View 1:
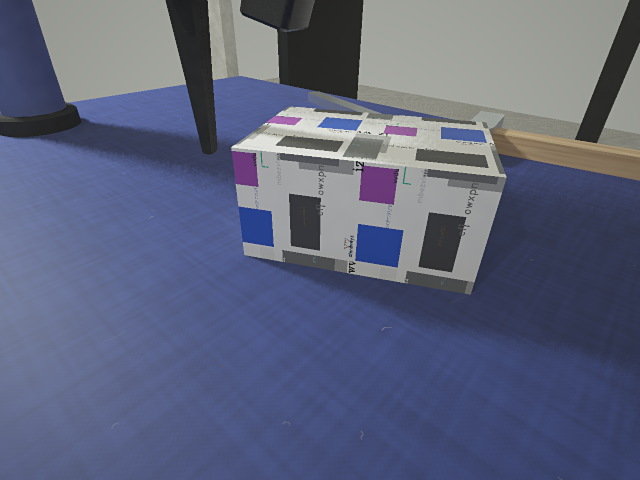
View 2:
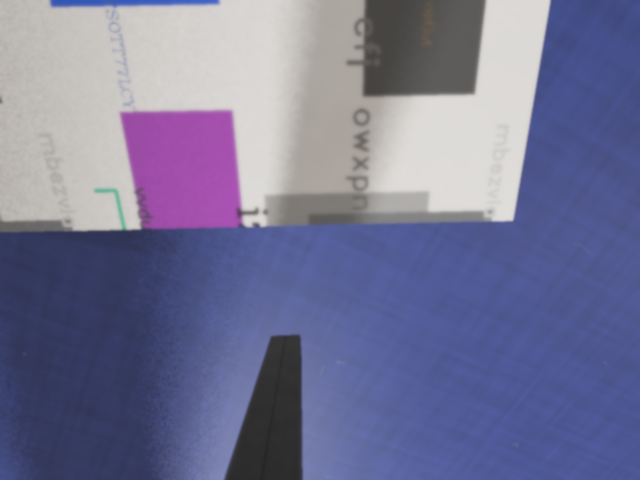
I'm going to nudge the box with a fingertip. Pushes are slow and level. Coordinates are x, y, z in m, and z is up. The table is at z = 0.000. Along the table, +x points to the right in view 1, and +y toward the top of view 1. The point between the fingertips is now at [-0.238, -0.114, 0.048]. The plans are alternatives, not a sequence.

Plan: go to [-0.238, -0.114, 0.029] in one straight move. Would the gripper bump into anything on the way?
No

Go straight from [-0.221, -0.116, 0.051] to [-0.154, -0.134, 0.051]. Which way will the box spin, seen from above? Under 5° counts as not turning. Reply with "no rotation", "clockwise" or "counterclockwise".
no rotation

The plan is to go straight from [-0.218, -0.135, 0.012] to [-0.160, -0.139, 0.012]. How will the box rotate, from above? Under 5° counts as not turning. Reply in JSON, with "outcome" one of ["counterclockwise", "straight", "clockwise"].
{"outcome": "straight"}

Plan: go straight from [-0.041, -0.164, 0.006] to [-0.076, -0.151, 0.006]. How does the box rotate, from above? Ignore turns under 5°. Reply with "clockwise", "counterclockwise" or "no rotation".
no rotation

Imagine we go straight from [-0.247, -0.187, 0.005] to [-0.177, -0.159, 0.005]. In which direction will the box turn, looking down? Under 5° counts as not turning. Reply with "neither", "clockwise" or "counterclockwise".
clockwise

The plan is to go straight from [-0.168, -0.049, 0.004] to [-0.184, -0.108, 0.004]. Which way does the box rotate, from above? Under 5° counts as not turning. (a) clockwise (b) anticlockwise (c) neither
b

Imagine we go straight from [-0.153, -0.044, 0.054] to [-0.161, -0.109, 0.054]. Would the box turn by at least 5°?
Yes

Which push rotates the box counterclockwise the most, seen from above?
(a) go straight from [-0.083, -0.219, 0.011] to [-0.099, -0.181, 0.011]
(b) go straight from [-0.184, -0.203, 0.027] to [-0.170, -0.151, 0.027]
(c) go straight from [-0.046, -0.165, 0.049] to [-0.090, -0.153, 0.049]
(a)
